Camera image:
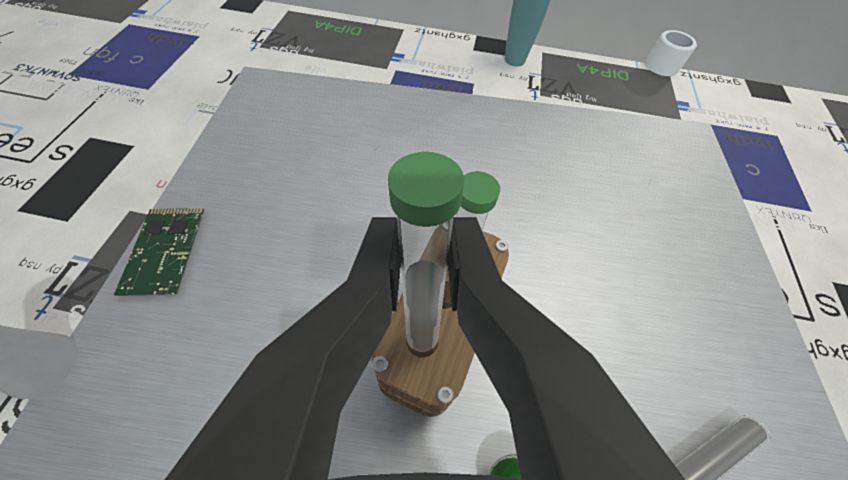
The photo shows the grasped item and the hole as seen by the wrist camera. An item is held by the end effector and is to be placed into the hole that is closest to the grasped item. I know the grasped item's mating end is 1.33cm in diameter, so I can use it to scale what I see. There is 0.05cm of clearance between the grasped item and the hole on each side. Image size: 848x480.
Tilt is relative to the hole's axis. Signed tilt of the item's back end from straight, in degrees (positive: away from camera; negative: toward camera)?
+3.1°

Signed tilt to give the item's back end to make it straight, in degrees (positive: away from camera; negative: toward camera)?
-3.1°

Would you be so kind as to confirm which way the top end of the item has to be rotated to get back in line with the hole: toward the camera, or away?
Toward

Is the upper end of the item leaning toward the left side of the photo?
Yes

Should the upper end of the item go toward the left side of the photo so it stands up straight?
No
